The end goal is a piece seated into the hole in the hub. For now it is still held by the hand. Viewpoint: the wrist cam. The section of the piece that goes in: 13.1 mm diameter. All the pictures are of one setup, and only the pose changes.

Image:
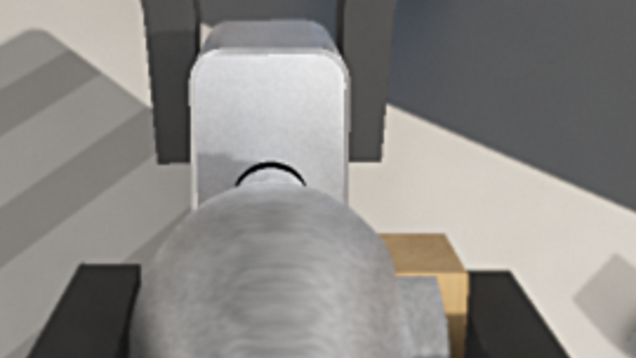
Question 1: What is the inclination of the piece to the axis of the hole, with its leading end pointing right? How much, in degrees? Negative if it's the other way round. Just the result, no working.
0

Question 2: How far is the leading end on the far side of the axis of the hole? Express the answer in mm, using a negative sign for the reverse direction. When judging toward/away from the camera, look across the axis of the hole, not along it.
0.0

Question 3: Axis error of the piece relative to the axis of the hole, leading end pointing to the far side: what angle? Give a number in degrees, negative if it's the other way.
0

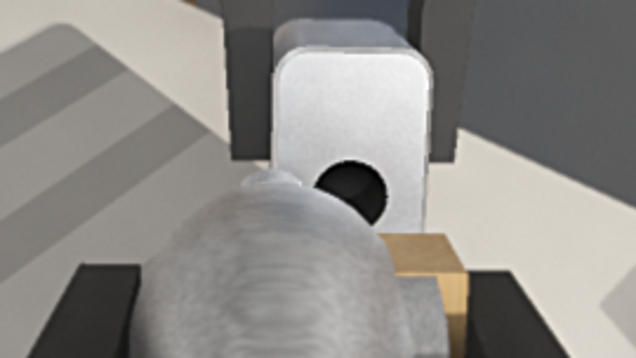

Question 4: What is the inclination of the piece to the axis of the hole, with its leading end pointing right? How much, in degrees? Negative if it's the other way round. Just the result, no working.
0

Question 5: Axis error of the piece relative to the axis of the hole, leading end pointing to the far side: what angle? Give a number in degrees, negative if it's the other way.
0

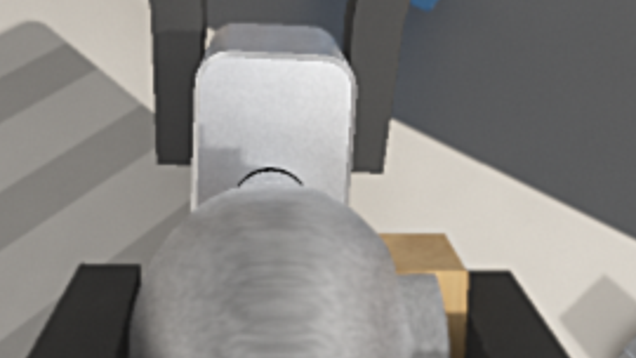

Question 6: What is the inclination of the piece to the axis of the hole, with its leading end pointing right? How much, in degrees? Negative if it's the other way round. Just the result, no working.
0

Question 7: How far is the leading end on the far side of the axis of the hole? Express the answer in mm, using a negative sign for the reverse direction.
0.0

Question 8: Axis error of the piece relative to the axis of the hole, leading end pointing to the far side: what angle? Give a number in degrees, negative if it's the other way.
1

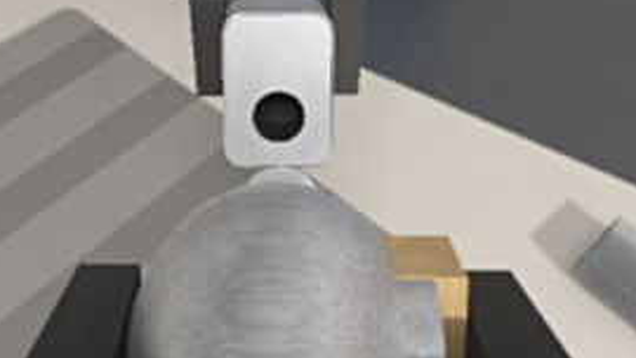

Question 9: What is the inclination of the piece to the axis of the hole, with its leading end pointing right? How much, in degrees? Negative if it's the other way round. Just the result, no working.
2

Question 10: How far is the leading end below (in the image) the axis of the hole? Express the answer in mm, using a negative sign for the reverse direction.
-2.6

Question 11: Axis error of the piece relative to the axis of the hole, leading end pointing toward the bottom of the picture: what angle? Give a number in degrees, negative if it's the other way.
0

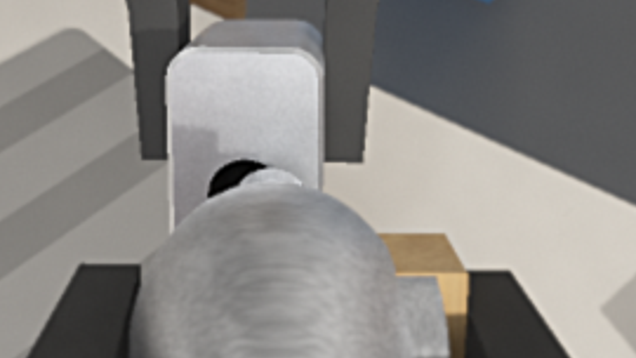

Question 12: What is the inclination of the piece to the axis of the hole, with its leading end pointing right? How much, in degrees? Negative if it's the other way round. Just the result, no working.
-4

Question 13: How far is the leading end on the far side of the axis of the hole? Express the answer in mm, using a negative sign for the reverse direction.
-1.1

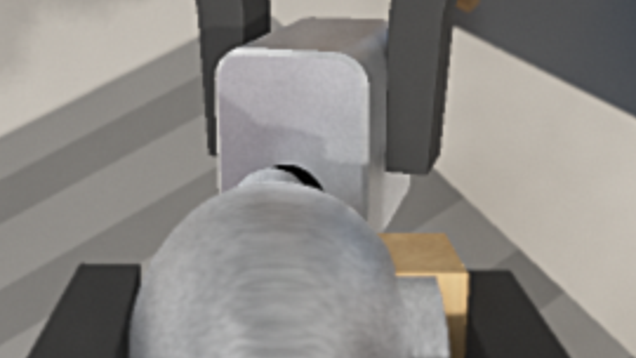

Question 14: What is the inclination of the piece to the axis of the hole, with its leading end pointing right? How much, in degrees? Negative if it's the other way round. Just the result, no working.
-20

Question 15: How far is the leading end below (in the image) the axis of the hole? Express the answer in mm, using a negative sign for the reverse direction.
0.0
